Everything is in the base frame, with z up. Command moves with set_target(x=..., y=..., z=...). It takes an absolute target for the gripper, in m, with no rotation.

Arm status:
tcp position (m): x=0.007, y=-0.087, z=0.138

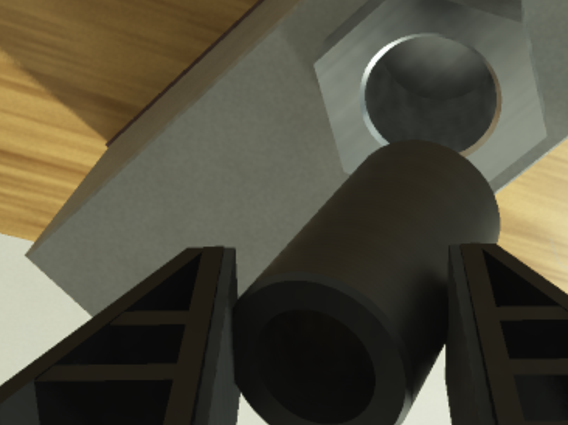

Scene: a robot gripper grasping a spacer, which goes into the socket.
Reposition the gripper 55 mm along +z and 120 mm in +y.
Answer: set_target(x=0.007, y=0.033, z=0.193)
